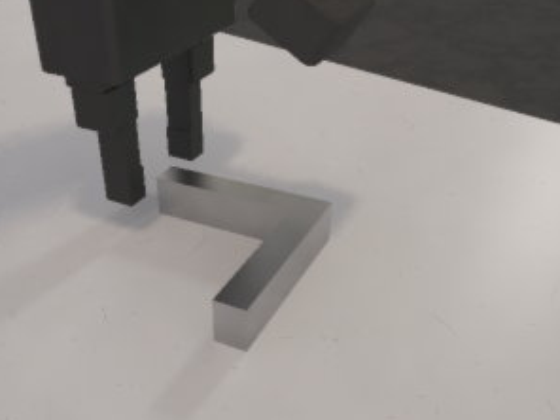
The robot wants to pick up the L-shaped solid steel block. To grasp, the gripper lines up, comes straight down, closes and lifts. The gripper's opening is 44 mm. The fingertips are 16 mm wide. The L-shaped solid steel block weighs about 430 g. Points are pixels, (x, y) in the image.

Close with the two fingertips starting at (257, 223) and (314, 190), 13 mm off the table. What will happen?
It's held firmly, and lifts cleanly.
